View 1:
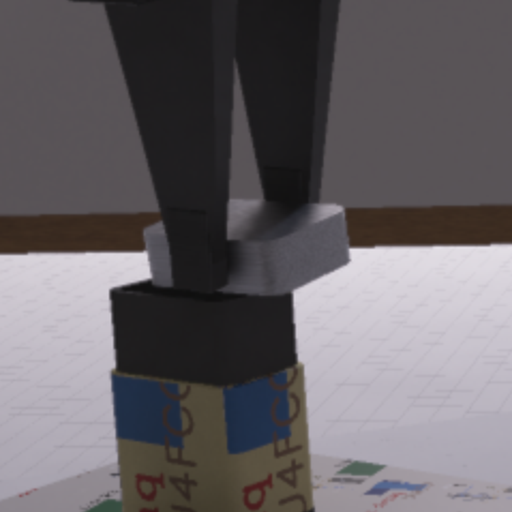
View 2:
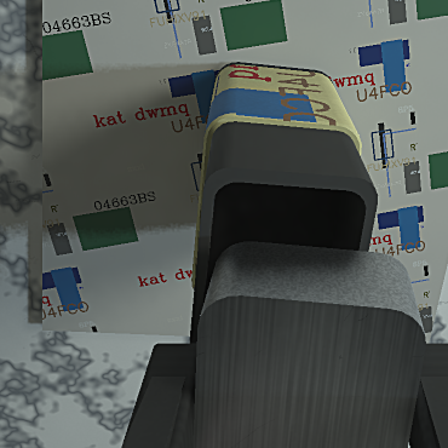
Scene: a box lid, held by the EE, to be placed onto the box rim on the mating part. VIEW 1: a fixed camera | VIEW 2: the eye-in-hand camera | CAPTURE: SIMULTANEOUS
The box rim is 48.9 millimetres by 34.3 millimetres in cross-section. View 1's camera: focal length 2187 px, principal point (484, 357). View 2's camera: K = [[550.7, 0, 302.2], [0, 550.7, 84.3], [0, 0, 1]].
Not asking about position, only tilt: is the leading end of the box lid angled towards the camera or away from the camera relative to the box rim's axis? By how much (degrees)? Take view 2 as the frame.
1° away
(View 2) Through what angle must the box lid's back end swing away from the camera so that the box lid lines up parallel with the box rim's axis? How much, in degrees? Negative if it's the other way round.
1
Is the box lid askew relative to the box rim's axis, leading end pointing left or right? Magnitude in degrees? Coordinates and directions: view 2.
7° right
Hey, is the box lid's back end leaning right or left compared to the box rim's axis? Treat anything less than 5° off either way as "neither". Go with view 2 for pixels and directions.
left
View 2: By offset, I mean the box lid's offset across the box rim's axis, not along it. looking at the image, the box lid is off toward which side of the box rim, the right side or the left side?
the right side
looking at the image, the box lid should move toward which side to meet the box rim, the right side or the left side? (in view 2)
the left side
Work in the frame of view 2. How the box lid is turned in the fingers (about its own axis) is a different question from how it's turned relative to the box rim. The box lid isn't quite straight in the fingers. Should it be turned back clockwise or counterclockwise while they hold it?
It should be turned back counterclockwise, 5 degrees.
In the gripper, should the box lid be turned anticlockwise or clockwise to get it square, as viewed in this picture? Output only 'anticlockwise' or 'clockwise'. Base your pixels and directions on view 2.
anticlockwise
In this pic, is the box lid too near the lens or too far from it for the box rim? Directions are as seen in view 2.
Too far
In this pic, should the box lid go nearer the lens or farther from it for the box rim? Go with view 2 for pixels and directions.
Nearer
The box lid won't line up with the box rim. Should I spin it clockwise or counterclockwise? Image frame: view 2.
Spin it 3° clockwise.
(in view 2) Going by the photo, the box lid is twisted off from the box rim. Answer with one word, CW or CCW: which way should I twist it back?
CW
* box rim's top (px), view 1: (200, 286)
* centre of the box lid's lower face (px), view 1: (251, 272)
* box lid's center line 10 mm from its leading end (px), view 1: (246, 240)
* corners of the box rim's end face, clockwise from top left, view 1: (101, 290), (182, 270), (299, 281), (220, 303)
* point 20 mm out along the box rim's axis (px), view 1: (195, 220)
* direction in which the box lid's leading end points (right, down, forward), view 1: [0.12, 0.94, 0.31]
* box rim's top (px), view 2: (280, 281)
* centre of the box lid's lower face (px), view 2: (303, 358)
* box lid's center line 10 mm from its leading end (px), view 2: (302, 398)
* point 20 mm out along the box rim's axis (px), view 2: (286, 355)
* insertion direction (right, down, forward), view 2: [-0.09, -0.29, 0.95]
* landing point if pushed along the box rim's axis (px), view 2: (301, 343)
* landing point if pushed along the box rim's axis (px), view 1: (252, 285)
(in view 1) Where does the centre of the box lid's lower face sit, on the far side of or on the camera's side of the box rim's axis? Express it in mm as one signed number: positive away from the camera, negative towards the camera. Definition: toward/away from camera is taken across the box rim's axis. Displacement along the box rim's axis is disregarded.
-6
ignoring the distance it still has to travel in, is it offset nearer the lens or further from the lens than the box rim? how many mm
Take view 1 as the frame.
nearer the lens, 6 mm
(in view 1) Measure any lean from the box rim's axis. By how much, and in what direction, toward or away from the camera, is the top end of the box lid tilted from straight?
5° toward the camera
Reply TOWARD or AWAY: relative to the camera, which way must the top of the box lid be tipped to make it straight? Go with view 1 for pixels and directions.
AWAY
